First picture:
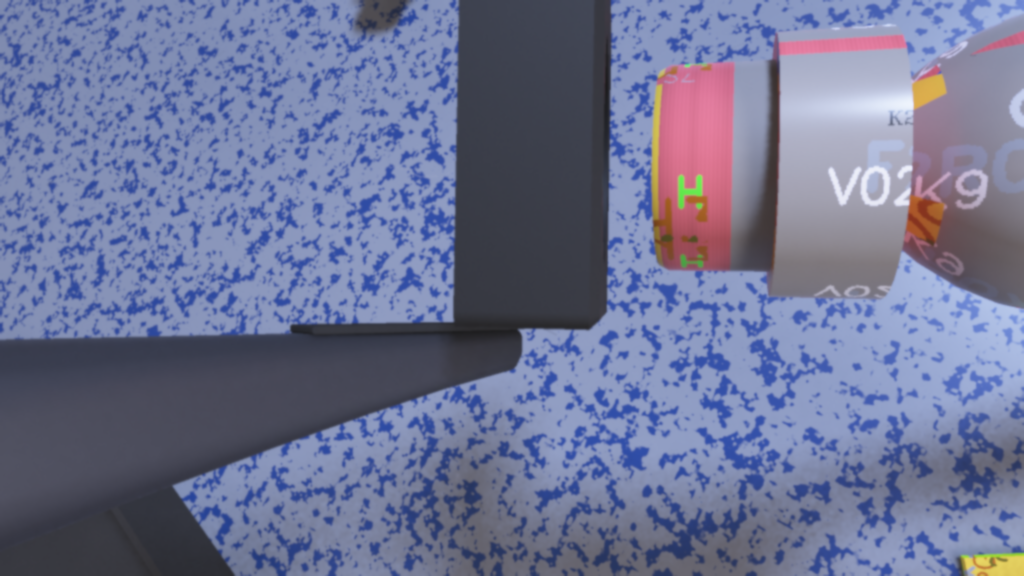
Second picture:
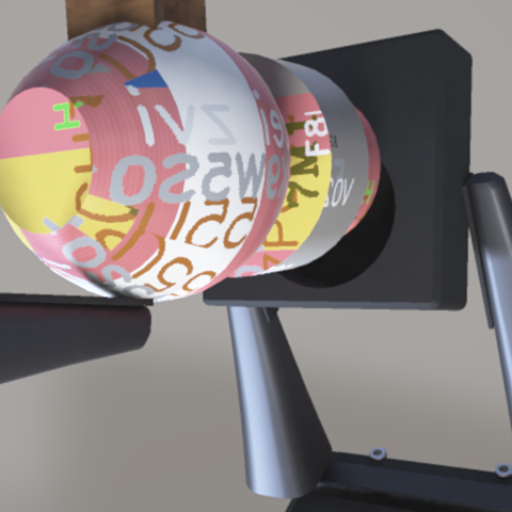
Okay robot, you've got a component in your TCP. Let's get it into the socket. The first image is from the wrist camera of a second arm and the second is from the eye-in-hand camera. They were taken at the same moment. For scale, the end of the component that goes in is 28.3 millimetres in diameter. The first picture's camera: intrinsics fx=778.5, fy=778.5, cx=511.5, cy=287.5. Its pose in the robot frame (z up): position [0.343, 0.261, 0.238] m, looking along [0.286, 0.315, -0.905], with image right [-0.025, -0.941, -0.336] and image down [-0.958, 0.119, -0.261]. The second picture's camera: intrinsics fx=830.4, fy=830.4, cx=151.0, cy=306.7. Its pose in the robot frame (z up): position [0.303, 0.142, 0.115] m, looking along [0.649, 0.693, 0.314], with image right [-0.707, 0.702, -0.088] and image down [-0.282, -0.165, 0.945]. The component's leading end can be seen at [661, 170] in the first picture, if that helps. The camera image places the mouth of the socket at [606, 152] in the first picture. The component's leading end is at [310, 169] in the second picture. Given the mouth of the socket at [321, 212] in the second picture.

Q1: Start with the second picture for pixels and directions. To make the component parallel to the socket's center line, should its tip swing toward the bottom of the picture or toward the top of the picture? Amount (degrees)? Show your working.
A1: Tip at [310, 169]
50 mm back along its center line: [147, 164]
If it were straight, that would be at [144, 115]
The difference has a component of 46.9 px toward the bottom of the picture
At about 7.38 px/mm, that's 46.9 / 7.38 = 6.4 mm
Its rear end leans asin(6.4 / 50) = 7° that way, so its tip points toward the top of the picture
Answer: down, 7 degrees
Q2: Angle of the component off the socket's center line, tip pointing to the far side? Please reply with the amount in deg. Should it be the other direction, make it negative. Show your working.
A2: Tip at [310, 169]
50 mm back along its center line: [147, 164]
If it were straight, that would be at [144, 115]
The difference has a component of 13.4 px to the near side
At about 5.59 px/mm, that's 13.4 / 5.59 = 2.4 mm
Its rear end leans asin(2.4 / 50) = 3° that way, so its tip points to the far side
Answer: 3
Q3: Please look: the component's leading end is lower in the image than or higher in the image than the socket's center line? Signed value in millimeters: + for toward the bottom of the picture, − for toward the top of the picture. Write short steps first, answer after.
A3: Tip at [310, 169], socket at [321, 212]
Gap along the axis ≈ 7.6 mm
Pushed straight in, it lands at [328, 175]
Its miss has a component of 37.1 px toward the top of the picture
Scale that way ≈ 5.26 px/mm
Offset = 37.1 / 5.26 = 7.1 mm
Answer: -7.1
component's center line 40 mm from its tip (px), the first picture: [981, 163]
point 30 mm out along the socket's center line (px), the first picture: [842, 150]
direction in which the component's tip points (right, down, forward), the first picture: [-0.96, -0.02, 0.27]
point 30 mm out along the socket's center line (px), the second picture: [240, 192]
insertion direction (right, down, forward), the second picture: [0.61, 0.02, 0.79]
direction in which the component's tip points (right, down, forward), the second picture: [0.60, -0.12, 0.79]
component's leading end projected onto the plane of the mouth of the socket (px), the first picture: [606, 170]
